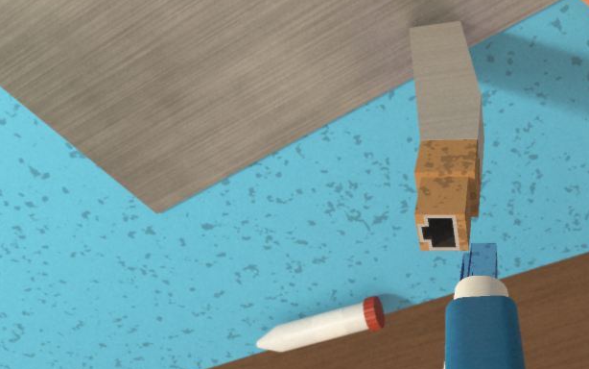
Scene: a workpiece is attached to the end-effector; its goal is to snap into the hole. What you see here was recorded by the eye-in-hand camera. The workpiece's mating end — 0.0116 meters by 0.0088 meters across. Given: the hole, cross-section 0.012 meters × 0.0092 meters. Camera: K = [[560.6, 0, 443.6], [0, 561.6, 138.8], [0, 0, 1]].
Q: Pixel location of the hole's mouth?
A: (442, 233)
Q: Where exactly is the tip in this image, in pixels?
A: (484, 260)
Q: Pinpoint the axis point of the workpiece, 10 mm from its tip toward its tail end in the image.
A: (482, 285)
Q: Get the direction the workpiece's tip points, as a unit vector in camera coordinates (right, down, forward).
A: [0.11, -0.41, 0.90]
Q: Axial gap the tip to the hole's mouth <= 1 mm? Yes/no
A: No
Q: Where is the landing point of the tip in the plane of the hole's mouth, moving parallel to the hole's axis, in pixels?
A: (486, 228)
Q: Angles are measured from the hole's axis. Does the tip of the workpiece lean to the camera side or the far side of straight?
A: It leans to the far side, by 12°.
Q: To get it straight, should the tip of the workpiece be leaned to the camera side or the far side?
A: Lean it 12° to the camera side.
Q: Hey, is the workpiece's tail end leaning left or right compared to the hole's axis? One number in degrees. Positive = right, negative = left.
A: -2
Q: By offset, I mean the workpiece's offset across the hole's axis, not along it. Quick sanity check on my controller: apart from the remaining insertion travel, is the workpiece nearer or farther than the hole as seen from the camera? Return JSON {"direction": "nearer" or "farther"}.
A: {"direction": "nearer"}
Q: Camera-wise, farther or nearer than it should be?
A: Nearer
